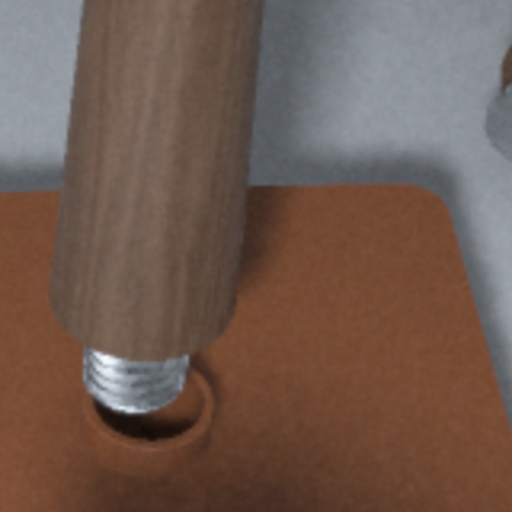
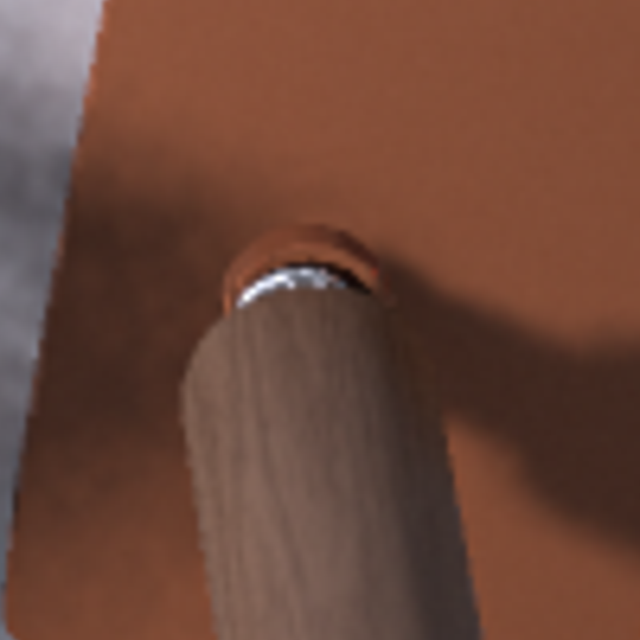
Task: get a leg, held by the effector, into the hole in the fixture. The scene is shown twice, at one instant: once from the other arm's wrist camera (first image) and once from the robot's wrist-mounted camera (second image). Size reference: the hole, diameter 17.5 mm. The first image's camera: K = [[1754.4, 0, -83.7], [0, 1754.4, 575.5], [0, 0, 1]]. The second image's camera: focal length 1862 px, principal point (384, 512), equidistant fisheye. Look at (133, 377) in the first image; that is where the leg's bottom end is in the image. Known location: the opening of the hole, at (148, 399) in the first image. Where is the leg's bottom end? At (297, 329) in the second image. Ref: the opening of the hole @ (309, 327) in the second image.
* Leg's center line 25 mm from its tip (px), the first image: (146, 254)
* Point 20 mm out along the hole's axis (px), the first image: (159, 306)
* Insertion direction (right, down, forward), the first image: [0.02, 0.61, 0.79]
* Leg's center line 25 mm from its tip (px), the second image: (315, 436)
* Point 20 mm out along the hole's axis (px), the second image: (323, 407)
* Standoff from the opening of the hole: 7.7 mm
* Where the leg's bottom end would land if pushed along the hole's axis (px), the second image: (293, 300)
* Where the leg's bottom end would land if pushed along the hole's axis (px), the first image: (130, 412)
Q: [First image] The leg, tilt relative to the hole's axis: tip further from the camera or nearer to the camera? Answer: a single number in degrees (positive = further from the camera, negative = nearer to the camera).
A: 0
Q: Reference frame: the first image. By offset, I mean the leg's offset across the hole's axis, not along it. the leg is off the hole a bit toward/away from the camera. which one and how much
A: toward, 3.2 mm
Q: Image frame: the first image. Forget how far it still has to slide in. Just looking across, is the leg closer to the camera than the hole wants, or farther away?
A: closer
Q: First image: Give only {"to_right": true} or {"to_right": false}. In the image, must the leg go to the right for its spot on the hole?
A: {"to_right": true}
